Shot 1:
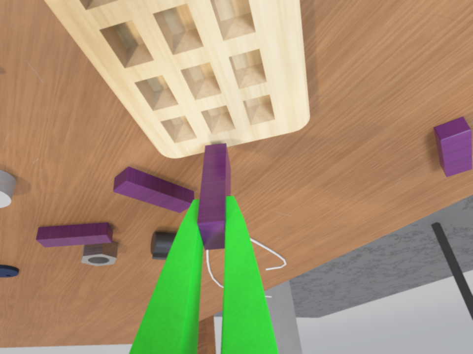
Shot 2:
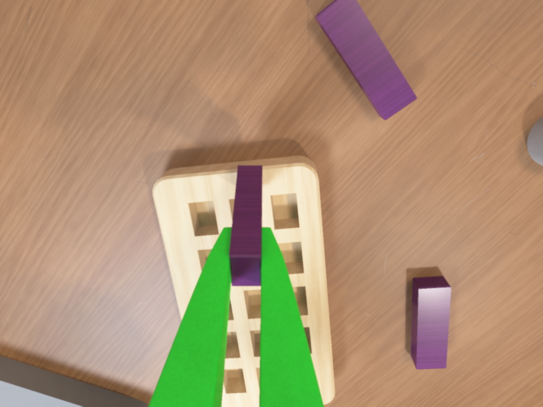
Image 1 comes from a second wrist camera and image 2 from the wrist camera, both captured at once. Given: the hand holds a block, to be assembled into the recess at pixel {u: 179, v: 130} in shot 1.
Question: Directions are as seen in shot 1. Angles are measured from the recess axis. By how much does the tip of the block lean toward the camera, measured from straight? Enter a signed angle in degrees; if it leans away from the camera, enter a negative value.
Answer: -18°
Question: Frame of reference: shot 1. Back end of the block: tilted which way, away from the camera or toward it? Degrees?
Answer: Toward the camera, 18°
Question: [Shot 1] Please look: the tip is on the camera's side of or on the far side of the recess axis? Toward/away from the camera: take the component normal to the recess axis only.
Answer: far side
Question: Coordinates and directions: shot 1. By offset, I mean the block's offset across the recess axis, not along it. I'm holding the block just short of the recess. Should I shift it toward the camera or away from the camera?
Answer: I should shift it toward the camera.
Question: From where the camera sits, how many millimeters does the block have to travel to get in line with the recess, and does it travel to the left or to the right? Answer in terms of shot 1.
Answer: 17 mm, to the left
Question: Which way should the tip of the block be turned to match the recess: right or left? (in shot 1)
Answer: Left
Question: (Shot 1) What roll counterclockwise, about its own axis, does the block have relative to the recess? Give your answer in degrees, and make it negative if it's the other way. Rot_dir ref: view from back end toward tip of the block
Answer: -7
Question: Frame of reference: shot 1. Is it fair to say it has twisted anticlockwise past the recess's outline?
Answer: No
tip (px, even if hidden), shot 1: x=218, y=156
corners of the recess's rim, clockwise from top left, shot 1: x=160, y=121, x=184, y=115, x=197, y=138, x=174, y=143
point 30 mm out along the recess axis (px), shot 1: x=180, y=187
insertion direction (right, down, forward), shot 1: [-0.10, -0.84, 0.53]
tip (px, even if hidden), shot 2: x=250, y=179
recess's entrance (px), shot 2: x=285, y=211
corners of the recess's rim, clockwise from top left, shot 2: x=270, y=195, x=296, y=192, x=299, y=227, x=274, y=229
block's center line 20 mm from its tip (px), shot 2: x=249, y=211
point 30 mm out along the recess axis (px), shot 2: x=284, y=242
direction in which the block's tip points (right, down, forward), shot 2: [0.00, -0.63, 0.77]
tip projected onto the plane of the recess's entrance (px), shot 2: x=251, y=175
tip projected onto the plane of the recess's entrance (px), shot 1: x=217, y=146
